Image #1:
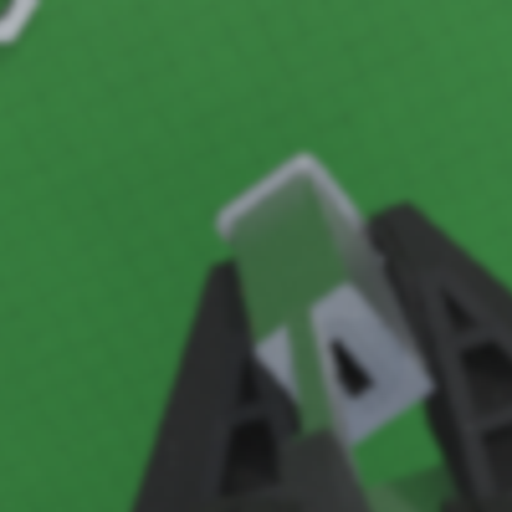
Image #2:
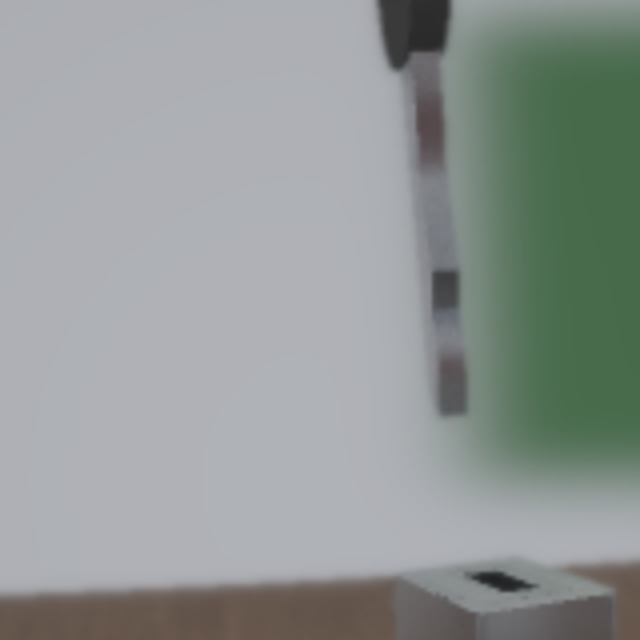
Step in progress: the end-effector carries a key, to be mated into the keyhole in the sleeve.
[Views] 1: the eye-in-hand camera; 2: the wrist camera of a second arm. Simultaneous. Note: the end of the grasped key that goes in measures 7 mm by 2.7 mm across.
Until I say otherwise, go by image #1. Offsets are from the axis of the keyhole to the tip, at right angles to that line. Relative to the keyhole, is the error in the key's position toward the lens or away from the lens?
Toward the lens

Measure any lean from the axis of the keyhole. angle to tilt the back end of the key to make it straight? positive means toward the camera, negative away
-3°

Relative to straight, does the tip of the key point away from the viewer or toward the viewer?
away

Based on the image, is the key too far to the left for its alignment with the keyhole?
Yes

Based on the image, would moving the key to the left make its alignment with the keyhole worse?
Yes

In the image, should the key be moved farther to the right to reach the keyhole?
Yes

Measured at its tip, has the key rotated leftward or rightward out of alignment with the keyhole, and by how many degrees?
Rightward, 2°

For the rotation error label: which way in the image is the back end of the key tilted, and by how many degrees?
Left, 2°

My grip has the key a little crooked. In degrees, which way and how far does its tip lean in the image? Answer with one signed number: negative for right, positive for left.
-2°

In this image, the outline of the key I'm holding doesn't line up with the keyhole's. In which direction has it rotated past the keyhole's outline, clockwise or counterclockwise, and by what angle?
Clockwise, 14°.

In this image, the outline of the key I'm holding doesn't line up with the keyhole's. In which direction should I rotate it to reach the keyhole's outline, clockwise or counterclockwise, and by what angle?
Counterclockwise, 14°.
